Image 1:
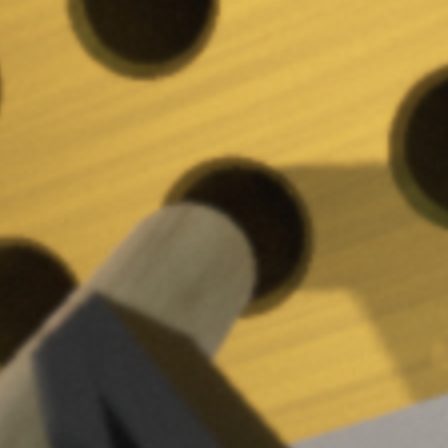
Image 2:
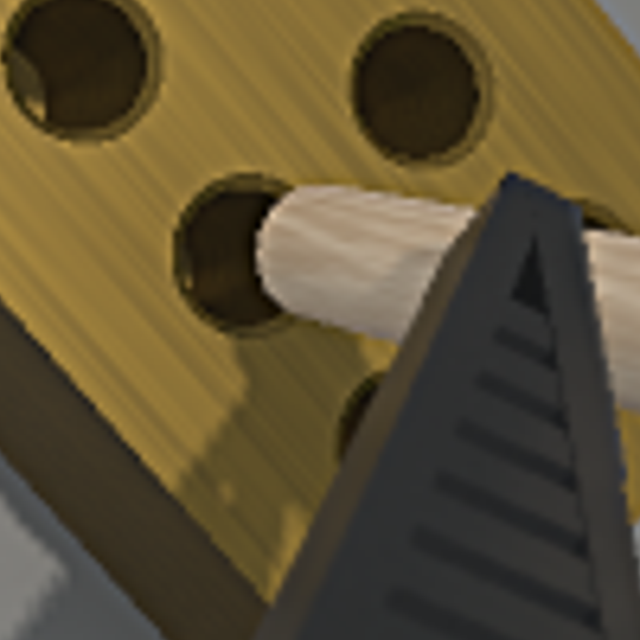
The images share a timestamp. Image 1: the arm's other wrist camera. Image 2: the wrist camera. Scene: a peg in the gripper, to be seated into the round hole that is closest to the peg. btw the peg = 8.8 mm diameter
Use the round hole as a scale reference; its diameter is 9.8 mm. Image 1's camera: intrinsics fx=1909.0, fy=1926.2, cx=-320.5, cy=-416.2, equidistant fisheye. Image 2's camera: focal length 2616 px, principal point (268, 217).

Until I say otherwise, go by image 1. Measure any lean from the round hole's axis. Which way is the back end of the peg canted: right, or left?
It's canted right.
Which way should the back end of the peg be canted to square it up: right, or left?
It should be canted left.
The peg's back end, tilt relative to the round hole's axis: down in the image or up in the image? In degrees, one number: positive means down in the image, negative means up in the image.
0
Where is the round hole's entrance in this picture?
(233, 237)
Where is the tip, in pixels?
(185, 271)
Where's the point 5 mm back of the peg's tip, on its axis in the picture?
(170, 292)
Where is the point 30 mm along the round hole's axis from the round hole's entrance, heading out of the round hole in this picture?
(63, 361)
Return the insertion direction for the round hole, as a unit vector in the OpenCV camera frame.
[0.56, 0.07, 0.82]
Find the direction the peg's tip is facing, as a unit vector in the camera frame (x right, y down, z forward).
[0.43, 0.08, 0.90]
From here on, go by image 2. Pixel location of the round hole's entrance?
(250, 256)
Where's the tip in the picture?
(319, 251)
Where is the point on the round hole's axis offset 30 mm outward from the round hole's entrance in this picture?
(425, 229)
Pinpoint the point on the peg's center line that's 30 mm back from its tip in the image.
(542, 302)
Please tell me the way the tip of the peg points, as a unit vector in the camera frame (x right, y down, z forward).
[-0.39, -0.08, 0.92]
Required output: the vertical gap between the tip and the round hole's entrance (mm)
11 mm
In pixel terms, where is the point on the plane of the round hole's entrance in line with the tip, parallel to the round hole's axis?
(259, 260)
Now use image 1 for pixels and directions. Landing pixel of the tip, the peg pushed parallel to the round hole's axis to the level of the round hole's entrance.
(240, 231)
